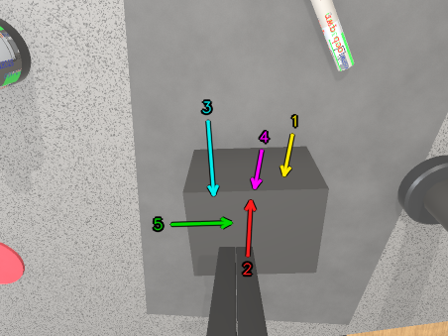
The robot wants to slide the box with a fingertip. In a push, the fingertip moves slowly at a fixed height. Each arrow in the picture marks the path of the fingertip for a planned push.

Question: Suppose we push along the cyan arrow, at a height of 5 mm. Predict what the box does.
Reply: It slides, and turns counterclockwise by about 30° (seen from above).
